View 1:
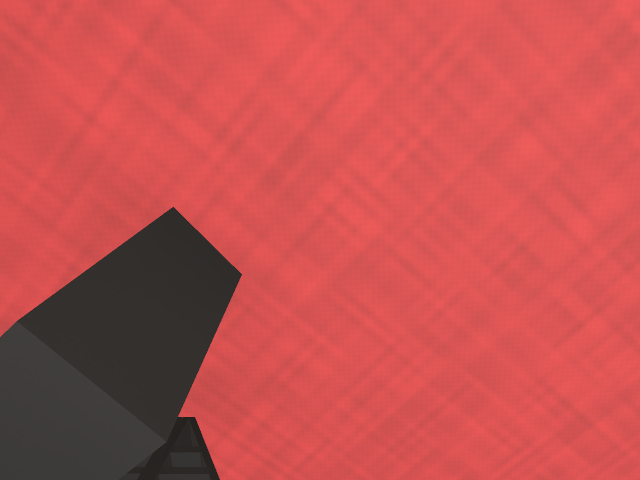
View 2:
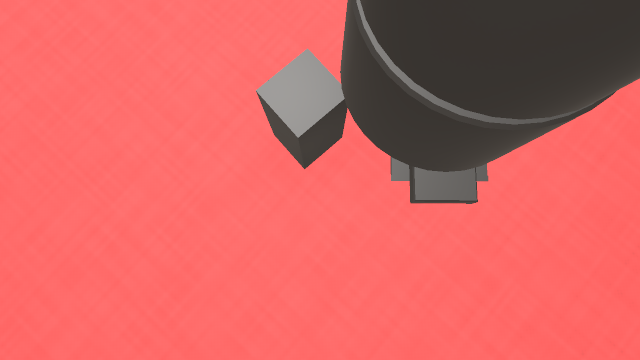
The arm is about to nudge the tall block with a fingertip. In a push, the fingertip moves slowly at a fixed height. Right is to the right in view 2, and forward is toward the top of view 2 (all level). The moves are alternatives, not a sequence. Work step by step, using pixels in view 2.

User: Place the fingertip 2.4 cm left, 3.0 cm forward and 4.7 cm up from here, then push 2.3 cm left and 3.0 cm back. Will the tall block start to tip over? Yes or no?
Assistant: Center of mass: [305, 117]
Path: [361, 25] to [303, 96]
The push is 5.7 cm up, and the edge of the base is 1.3 cm past the center of mass.
Tipping takes table friction over about 0.2, and most tables have more.
Answer: Yes

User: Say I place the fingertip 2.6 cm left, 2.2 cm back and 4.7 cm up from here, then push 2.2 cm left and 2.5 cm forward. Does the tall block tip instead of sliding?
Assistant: Center of mass: [305, 117]
Path: [358, 150] to [301, 88]
The push is 5.7 cm up, and the edge of the base is 1.2 cm past the center of mass.
Tipping takes table friction over about 0.2, and most tables have more.
Answer: Yes.
